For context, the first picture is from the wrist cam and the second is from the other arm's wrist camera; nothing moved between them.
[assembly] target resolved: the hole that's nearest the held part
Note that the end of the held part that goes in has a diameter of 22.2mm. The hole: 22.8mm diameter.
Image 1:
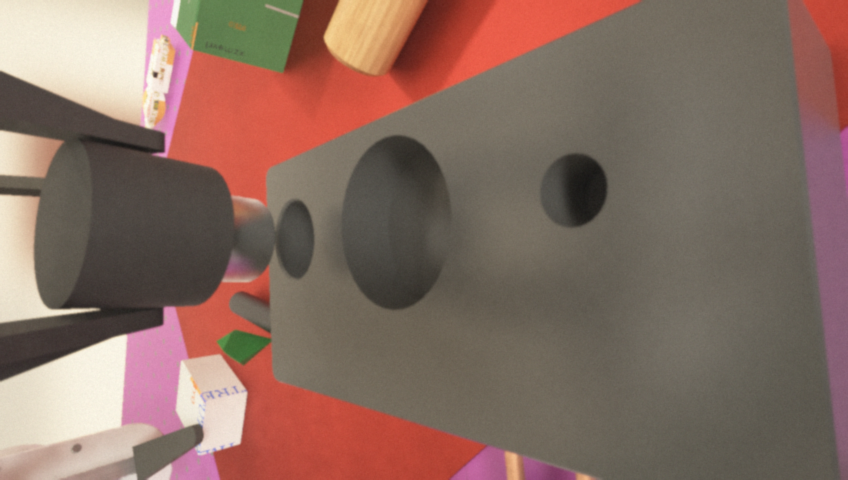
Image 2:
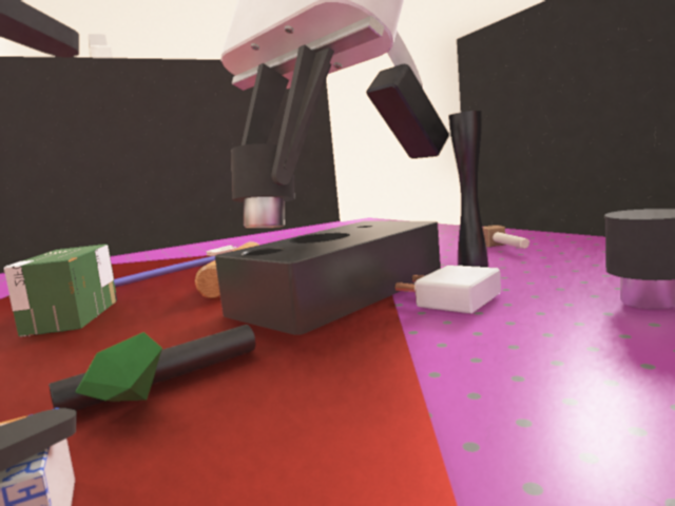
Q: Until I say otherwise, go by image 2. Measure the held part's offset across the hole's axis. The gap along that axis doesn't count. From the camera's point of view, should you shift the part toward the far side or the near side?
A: The near side
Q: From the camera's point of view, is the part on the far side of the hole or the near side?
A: The far side
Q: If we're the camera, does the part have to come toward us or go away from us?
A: toward us
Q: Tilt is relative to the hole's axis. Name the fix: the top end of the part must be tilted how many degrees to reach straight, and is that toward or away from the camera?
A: 9 degrees toward the camera
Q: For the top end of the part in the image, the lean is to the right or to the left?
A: right
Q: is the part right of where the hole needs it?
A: yes
